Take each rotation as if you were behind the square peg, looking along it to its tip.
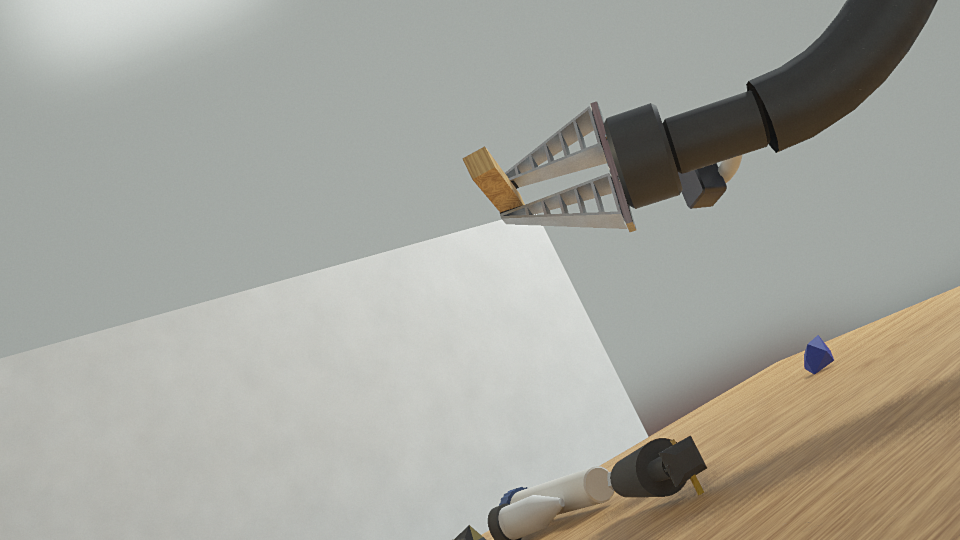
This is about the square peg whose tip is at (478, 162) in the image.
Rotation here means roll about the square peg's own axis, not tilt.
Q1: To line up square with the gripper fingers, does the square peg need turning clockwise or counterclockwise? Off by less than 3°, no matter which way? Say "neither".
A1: counterclockwise

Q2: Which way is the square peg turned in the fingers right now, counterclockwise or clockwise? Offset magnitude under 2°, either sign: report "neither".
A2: clockwise
